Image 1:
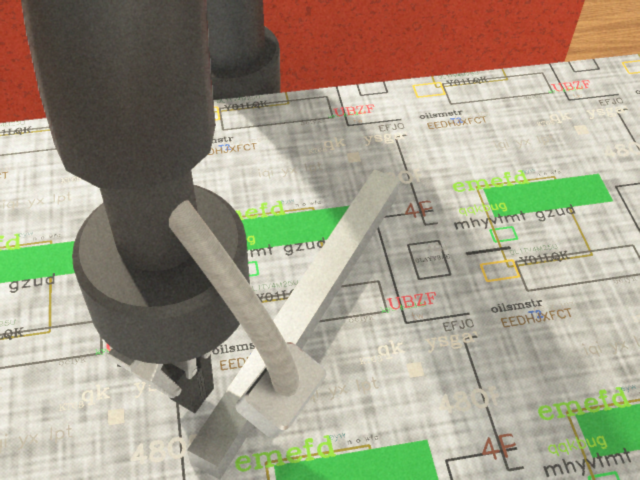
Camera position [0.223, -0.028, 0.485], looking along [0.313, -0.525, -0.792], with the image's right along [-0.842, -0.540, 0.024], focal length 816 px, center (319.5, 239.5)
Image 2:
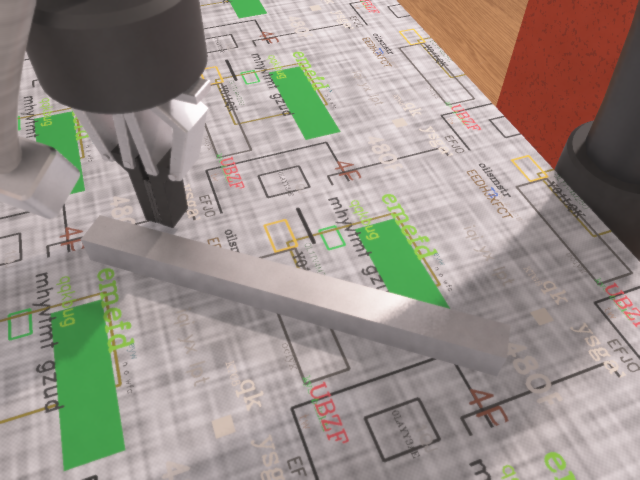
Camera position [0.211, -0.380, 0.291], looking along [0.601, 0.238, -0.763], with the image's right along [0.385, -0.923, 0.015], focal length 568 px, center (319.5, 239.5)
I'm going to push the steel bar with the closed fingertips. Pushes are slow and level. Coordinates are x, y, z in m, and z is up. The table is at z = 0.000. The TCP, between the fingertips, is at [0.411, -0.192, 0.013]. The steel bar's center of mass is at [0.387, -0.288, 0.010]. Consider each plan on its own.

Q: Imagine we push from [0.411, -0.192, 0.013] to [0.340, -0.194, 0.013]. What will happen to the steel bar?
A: It slides, and turns counterclockwise by about 20° (seen from above).

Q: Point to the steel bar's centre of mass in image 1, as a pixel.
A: [306, 306]

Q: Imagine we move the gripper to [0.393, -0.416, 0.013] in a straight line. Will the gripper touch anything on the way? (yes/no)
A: yes

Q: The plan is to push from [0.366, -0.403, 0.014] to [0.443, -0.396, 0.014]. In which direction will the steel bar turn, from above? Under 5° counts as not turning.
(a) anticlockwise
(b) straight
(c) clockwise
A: a

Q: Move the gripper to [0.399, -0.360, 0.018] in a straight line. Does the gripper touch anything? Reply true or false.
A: true

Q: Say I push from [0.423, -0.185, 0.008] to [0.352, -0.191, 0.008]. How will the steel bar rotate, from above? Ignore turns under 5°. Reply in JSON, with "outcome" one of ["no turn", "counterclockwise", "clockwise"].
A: {"outcome": "counterclockwise"}

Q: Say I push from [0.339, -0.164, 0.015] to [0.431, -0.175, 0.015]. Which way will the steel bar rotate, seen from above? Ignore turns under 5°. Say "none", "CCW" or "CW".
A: CW

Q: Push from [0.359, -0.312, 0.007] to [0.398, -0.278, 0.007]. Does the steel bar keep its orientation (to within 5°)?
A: Yes.

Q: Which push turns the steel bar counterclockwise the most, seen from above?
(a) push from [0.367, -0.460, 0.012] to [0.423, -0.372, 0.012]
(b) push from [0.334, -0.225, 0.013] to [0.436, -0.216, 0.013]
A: (a)

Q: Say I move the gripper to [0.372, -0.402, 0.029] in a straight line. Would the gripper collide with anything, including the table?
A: Yes
